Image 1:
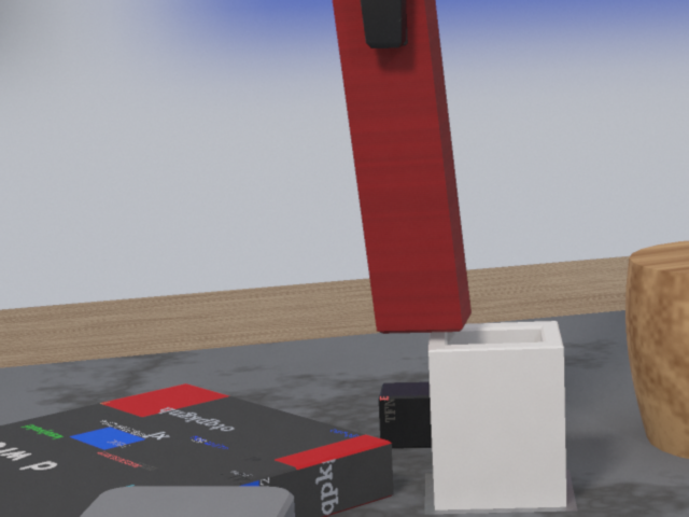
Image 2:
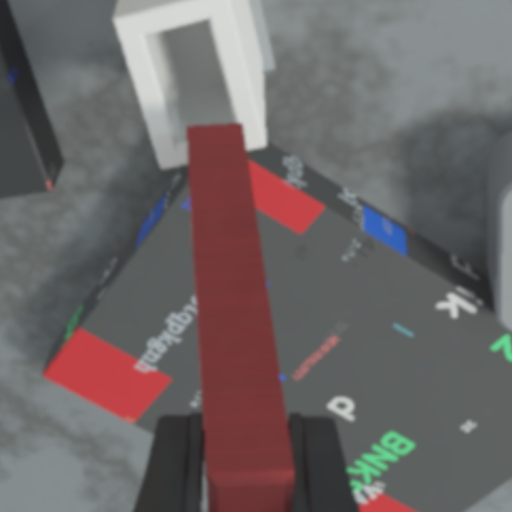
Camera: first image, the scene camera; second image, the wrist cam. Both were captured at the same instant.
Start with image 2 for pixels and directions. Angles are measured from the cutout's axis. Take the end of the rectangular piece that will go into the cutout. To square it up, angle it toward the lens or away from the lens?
Away from the lens
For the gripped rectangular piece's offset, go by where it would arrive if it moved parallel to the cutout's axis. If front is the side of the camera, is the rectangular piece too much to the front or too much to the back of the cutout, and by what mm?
Too much to the back, 16.1 mm.
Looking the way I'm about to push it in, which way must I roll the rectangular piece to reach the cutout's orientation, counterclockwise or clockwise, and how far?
Counterclockwise, 13°.
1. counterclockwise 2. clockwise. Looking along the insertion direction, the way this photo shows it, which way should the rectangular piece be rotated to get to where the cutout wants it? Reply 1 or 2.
1
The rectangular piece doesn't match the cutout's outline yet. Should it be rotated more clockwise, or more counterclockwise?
It should be rotated more counterclockwise.
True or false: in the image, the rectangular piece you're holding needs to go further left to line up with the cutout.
True
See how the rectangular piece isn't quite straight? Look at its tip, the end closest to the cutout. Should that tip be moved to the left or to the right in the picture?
Right
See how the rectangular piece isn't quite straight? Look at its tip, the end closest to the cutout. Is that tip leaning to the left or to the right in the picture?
Left
